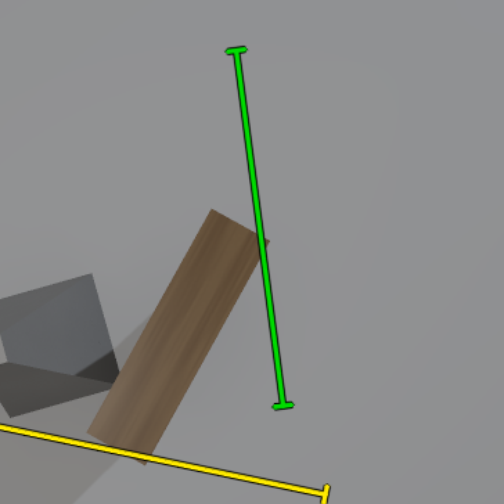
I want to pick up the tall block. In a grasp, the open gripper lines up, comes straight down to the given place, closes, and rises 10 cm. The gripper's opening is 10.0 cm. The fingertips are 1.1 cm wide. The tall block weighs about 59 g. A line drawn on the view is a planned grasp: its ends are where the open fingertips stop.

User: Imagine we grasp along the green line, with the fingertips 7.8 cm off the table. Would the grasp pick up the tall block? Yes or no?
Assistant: No
